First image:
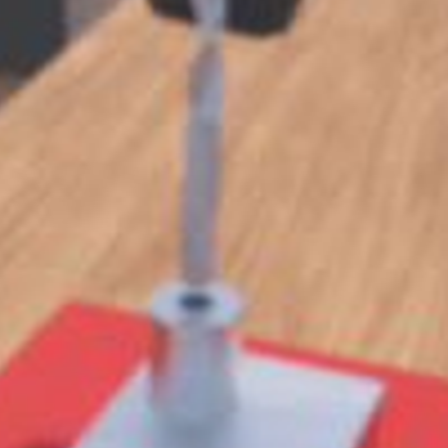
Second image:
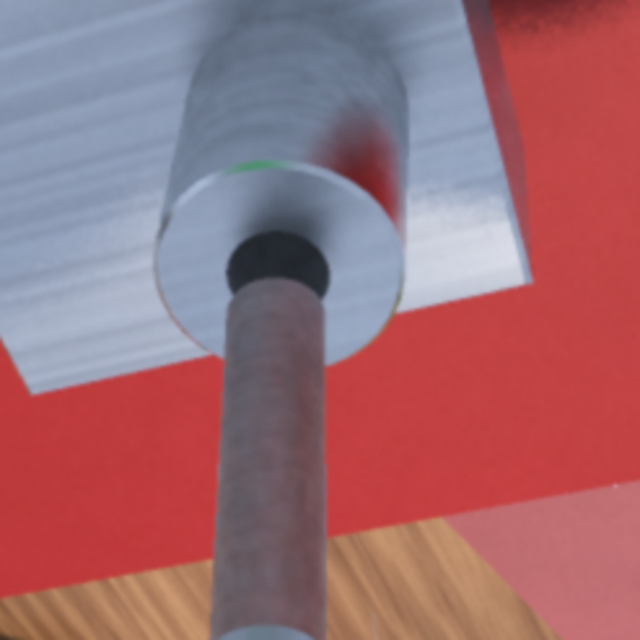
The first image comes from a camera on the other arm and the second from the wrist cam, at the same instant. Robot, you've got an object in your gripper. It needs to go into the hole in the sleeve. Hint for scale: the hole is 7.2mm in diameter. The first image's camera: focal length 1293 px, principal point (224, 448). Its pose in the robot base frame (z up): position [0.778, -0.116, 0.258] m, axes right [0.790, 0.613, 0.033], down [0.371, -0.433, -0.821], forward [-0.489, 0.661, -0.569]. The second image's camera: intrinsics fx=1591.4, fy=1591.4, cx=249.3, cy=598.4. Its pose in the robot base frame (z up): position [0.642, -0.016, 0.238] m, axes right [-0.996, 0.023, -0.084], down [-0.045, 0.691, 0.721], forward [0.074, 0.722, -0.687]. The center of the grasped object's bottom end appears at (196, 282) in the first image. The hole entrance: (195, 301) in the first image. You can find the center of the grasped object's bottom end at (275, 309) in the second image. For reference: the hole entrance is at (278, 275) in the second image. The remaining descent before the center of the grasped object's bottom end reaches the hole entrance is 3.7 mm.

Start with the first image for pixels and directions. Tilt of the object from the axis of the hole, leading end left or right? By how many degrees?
left, 1°
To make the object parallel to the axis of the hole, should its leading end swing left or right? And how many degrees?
right, 1°
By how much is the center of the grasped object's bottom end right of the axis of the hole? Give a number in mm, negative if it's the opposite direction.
0
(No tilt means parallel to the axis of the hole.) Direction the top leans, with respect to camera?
Away from the camera.
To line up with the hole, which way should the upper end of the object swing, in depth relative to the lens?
Toward the lens
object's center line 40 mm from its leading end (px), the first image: (207, 55)
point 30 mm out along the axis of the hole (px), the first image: (199, 143)
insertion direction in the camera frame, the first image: [-0.03, 0.82, 0.57]
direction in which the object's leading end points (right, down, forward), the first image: [-0.06, 0.88, 0.47]
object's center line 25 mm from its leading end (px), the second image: (268, 606)
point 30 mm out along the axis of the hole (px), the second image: (239, 589)
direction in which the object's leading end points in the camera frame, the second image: [0.03, -0.79, 0.61]
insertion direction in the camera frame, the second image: [0.08, -0.72, 0.69]
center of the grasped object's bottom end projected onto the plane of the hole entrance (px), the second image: (279, 277)
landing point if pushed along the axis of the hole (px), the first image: (195, 301)
